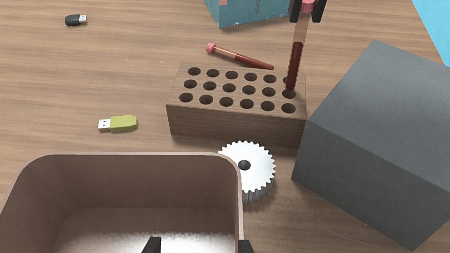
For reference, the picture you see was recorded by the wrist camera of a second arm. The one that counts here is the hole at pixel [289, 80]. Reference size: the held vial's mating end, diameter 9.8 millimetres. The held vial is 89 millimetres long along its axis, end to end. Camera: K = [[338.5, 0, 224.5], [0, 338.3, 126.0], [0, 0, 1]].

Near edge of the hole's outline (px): [288, 85]
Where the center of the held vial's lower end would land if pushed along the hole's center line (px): [289, 89]
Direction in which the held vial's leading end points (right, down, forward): [-0.01, 0.68, 0.73]
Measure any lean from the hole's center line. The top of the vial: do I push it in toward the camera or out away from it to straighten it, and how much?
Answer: In toward the camera, 2 degrees
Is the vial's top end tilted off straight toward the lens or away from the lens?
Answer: Away from the lens, 2 degrees.
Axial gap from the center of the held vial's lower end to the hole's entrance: 2 mm
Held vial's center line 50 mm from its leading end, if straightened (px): [298, 44]
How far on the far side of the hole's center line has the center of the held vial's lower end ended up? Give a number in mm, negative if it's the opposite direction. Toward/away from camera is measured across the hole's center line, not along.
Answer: -13
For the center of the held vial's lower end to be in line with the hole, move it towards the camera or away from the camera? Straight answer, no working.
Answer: Away
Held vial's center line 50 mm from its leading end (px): [298, 43]
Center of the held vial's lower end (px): [289, 88]
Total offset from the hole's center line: 13 mm
